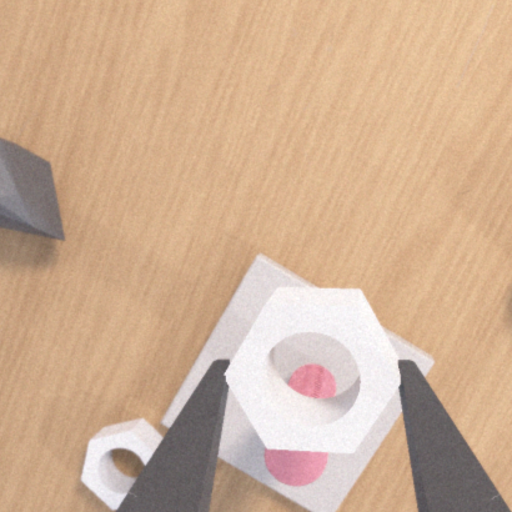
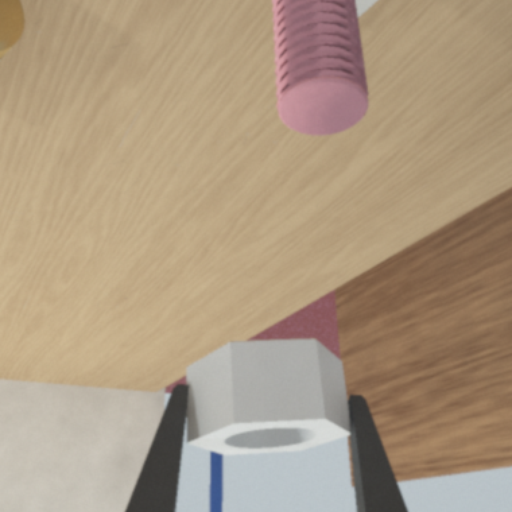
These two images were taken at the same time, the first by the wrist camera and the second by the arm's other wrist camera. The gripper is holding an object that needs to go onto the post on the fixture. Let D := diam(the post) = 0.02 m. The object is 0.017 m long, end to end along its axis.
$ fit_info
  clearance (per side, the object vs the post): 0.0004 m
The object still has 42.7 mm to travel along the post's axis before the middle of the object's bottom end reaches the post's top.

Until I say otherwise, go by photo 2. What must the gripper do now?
Tilt the object's rear end 3° to the left and 3° away from the viewer, pivoting on its leading end. Shift the object 15.9 mm to the right and 40.1 mm toward the viewer. Then push it straight on.
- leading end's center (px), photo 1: (318, 355)
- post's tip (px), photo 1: (295, 457)
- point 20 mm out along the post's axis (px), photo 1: (288, 484)
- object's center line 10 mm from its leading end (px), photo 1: (313, 369)
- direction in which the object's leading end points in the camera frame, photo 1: [0.12, -0.26, 0.96]
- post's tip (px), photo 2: (323, 110)
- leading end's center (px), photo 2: (265, 363)
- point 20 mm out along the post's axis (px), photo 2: (330, 191)
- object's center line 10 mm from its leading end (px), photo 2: (268, 406)
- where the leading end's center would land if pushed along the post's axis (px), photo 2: (261, 205)
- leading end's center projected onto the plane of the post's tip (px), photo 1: (327, 321)
